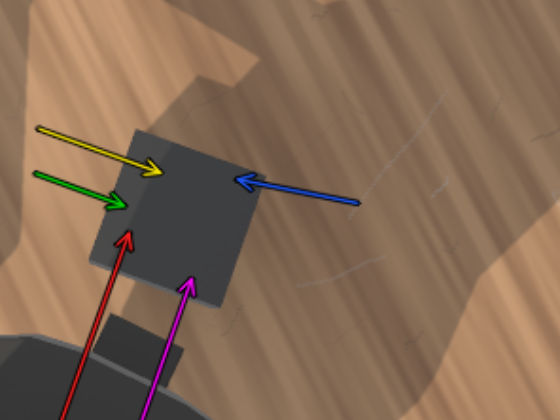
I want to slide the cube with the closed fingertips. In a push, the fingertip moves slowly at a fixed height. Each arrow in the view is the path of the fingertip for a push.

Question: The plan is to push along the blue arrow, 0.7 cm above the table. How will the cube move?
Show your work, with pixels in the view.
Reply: The push goes from (357, 203) to (237, 179).
In the view, it goes mostly left.
The center of mass is at (174, 221).
The push's line passes above the center of mass.
Pushing left, above the center of mass, turns it counterclockwise.
Answer: It slides, and turns counterclockwise by about 20° (seen from above).
